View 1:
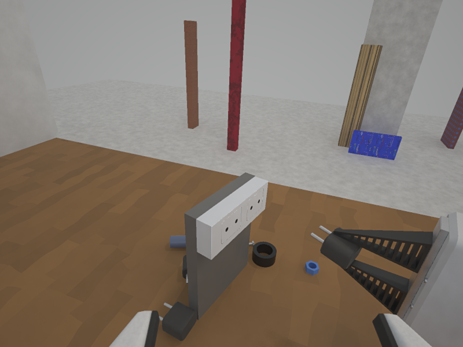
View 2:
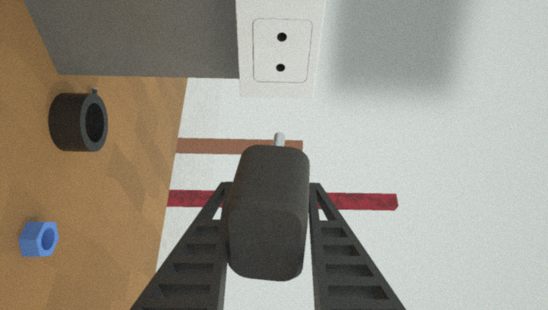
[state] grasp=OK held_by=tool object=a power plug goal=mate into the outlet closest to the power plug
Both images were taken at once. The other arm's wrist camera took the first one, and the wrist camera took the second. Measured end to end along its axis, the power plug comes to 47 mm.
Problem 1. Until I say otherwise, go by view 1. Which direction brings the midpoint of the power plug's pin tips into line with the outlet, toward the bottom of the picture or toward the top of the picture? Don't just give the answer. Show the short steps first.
Tip at [315, 230], outlet at [255, 204]
Gap along the axis ≈ 79.5 mm
Pushed straight in, it lands at [255, 205]
Its miss has a component of 1.2 px toward the bottom of the picture
Scale that way ≈ 0.78 px/mm
Offset = 1.2 / 0.78 = 1.5 mm
Answer: Up
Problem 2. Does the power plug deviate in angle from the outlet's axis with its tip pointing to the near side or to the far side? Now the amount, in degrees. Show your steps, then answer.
If it were straight, the power plug would be seen about 81° from end-on
It's seen about 76° from end-on
Its tail end leans 81 - 76 = 5° to the near side, so its tip points to the far side
Answer: Far side, 5 deg
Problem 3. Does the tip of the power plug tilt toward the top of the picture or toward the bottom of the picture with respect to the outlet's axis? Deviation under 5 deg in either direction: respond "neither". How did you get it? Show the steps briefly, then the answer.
Tip at [315, 230]
30 mm back along its center line: [339, 246]
If it were straight, that would be at [342, 241]
The difference has a component of 5.6 px toward the bottom of the picture
At about 0.93 px/mm, that's 5.6 / 0.93 = 6.0 mm
Its tail end leans asin(6.0 / 30) = 12° that way, so its tip points toward the top of the picture
Answer: Up
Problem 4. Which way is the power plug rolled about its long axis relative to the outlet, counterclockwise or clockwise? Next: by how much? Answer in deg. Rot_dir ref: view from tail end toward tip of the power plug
Counterclockwise, 1 deg
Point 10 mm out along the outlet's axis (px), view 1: [262, 207]
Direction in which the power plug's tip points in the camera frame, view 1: [-0.69, -0.45, 0.57]
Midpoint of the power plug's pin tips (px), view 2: [278, 155]
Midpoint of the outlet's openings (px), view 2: [281, 52]
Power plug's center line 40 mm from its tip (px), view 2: [267, 228]
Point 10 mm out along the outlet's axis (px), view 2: [281, 62]
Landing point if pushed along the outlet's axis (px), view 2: [277, 52]
